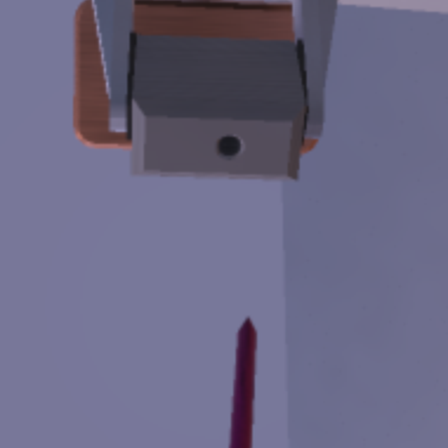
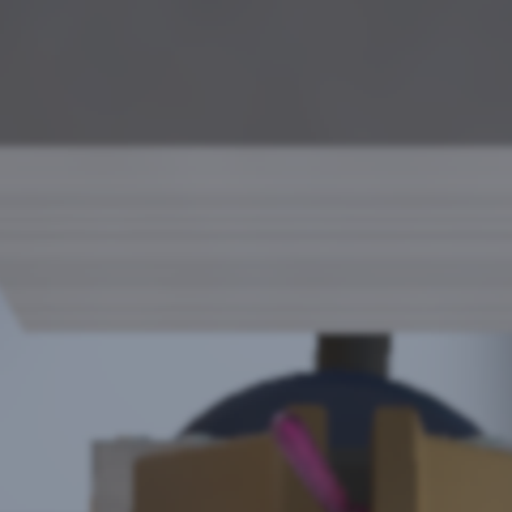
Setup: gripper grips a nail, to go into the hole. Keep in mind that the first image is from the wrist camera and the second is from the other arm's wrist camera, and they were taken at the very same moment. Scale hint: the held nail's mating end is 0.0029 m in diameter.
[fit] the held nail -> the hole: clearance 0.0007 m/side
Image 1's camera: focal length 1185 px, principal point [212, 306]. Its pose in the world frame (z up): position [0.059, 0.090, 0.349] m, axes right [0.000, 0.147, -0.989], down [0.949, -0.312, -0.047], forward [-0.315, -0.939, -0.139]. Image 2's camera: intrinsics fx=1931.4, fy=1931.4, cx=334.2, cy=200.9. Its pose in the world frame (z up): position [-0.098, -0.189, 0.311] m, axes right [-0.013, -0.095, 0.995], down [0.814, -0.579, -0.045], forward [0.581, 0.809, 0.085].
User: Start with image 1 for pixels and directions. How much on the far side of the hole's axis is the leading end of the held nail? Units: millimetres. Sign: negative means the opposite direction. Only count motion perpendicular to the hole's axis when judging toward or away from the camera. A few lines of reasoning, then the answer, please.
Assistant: Leading end at [248, 317], hole at [229, 147]
Gap along the axis ≈ 50.8 mm
Pushed straight in, it lands at [236, 149]
Its miss has a component of 2.8 px further from the camera
Scale that way ≈ 4.86 px/mm
Offset = 2.8 / 4.86 = 0.6 mm
So: 0.6
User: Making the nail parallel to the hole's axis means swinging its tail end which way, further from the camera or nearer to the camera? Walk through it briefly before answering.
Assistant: Leading end at [248, 317]
20 mm back along its center line: [243, 400]
If it were straight, that would be at [254, 407]
The difference has a component of 7.4 px nearer to the camera
At about 5.65 px/mm, that's 7.4 / 5.65 = 1.3 mm
Its tail end leans asin(1.3 / 20) = 4° that way, so its leading end points further from the camera
So: further
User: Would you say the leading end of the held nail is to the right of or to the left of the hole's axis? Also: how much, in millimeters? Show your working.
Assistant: Leading end at [248, 317], hole at [229, 147]
Gap along the axis ≈ 50.8 mm
Pushed straight in, it lands at [236, 149]
Its miss has a component of 6.4 px to the right
Scale that way ≈ 5.5 px/mm
Offset = 6.4 / 5.5 = 1.2 mm
So: right, 1.2 mm
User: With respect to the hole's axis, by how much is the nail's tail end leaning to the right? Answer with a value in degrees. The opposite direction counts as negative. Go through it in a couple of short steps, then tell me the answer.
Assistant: Leading end at [248, 317]
20 mm back along its center line: [243, 400]
If it were straight, that would be at [254, 407]
The difference has a component of 10.9 px to the left
At about 7.49 px/mm, that's 10.9 / 7.49 = 1.5 mm
Its tail end leans asin(1.5 / 20) = 4° that way, so its leading end points to the right
So: -4
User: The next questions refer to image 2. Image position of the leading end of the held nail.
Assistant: [282, 420]
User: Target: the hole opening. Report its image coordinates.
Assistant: [280, 205]
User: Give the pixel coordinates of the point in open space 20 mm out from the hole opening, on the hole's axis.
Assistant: [288, 307]
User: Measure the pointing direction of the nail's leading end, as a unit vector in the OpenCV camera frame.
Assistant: [-0.08, -0.28, -0.96]
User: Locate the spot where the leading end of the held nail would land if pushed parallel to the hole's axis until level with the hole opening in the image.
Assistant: [258, 212]
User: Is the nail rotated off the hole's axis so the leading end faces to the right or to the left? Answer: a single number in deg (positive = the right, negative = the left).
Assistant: -5
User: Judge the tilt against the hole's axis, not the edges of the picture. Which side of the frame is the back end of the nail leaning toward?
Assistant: Right
